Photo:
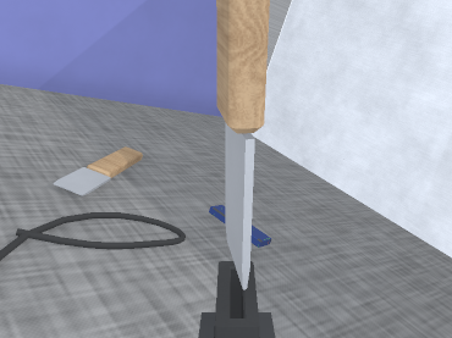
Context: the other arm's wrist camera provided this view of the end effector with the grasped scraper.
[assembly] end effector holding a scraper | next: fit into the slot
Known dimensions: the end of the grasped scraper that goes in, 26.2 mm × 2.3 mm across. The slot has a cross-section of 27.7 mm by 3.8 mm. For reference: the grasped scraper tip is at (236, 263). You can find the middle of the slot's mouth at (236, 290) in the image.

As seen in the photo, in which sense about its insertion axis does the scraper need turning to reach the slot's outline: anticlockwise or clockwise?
clockwise
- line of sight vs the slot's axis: 57.1 deg
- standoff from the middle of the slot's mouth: 8 mm
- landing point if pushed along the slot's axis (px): (236, 285)
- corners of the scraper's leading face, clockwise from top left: (227, 240), (230, 240), (246, 289), (242, 289)
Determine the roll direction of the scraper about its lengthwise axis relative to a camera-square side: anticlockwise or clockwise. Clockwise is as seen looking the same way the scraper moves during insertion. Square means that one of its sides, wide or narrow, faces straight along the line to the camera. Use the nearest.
anticlockwise
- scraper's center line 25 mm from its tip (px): (237, 193)
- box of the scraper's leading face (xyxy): [227, 240, 246, 289]
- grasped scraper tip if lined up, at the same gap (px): (236, 267)
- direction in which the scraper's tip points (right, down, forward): [-0.01, 0.90, 0.44]
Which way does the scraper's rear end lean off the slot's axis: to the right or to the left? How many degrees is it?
0.7 deg right
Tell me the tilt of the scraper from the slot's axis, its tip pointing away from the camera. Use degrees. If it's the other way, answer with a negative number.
8.0
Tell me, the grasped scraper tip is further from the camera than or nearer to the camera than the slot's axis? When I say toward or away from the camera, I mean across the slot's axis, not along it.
further
